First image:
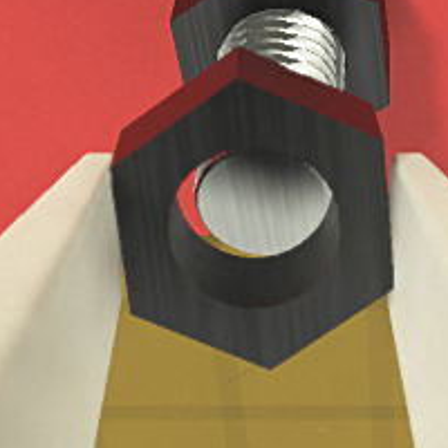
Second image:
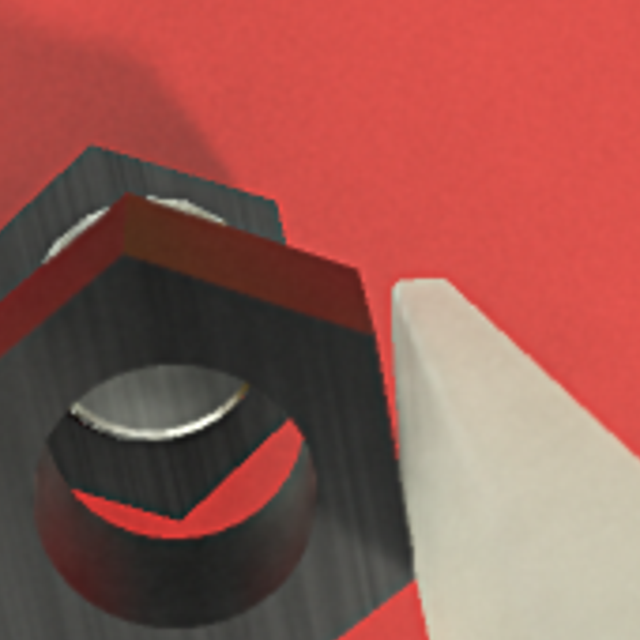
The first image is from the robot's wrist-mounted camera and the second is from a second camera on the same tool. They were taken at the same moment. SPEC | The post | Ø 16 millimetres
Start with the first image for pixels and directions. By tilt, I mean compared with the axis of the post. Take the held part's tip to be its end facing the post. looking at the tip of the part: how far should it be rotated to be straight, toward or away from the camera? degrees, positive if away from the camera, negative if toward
-20°

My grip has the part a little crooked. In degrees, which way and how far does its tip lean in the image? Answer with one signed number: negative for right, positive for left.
3°

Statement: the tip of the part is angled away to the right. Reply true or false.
false

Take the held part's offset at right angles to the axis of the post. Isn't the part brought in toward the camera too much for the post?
Yes

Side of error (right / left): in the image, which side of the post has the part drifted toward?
Left

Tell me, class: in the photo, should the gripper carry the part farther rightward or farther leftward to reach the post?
It should carry it farther rightward.
